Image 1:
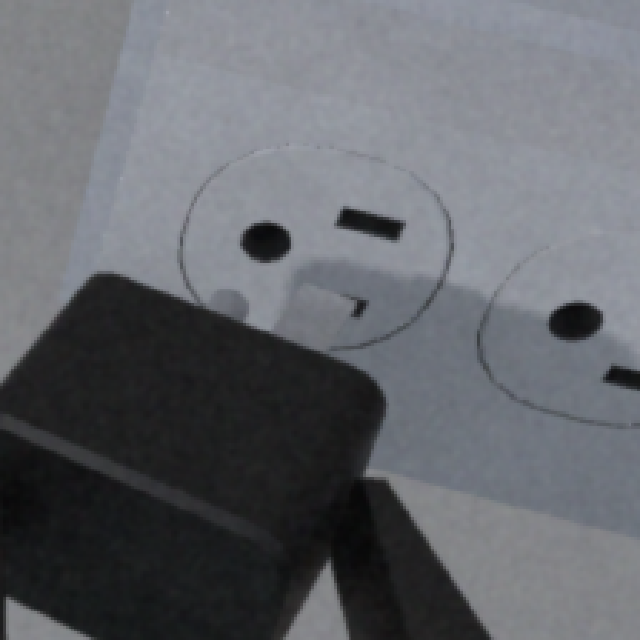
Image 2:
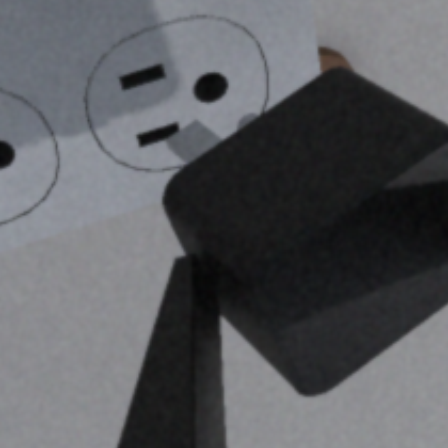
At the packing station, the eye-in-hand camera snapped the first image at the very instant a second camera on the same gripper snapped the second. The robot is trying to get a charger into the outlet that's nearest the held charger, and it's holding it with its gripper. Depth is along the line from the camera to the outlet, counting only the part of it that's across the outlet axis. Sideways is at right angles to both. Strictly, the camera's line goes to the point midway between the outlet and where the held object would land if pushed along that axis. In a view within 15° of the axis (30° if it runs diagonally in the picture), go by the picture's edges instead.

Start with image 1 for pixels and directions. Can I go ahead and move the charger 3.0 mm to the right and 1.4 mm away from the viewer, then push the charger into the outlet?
Not yet. Swing the charger's tail end 18° to the right, pivoting on its tip. Roll it 7° clockwise, as seen from its tail end. Then make that move, and slide it straight in.
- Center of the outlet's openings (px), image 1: (311, 254)
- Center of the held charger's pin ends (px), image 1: (277, 320)
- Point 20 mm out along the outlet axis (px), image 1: (300, 358)
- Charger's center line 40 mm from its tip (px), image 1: (122, 546)
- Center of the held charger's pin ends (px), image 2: (218, 144)
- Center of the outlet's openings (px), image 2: (178, 97)
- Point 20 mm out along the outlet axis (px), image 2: (205, 164)
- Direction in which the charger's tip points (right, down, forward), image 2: [-0.46, -0.48, 0.75]
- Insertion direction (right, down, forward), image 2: [-0.20, -0.65, 0.73]
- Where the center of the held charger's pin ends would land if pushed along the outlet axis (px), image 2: (197, 95)
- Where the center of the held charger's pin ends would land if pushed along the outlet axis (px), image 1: (288, 243)
